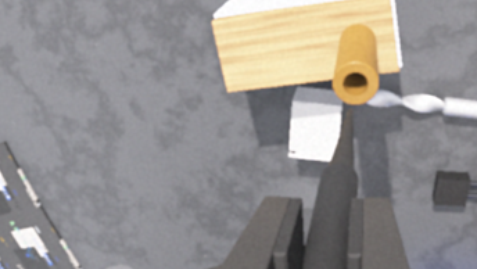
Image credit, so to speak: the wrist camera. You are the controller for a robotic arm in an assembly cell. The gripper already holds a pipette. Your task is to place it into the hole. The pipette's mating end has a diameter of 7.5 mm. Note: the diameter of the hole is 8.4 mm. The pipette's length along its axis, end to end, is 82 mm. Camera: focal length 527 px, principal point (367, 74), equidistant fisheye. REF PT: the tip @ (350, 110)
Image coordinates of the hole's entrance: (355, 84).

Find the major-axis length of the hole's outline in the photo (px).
26

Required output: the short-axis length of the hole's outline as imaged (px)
24

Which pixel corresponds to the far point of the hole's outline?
(354, 95)

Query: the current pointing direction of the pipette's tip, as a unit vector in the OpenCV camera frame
[0.04, -0.36, 0.93]

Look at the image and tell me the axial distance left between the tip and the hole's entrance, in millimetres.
6.3

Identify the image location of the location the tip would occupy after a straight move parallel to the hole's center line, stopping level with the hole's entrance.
(351, 102)

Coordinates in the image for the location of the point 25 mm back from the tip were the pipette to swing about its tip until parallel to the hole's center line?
(347, 147)

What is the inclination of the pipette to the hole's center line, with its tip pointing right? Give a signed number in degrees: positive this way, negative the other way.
2

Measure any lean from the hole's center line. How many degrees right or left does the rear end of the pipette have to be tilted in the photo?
2° right.

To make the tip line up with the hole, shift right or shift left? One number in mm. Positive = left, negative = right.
-1.1

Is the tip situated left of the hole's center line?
yes

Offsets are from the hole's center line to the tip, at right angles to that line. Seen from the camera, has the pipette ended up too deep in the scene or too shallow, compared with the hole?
Too deep

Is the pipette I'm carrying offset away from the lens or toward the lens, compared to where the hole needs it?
It's offset away from the lens.
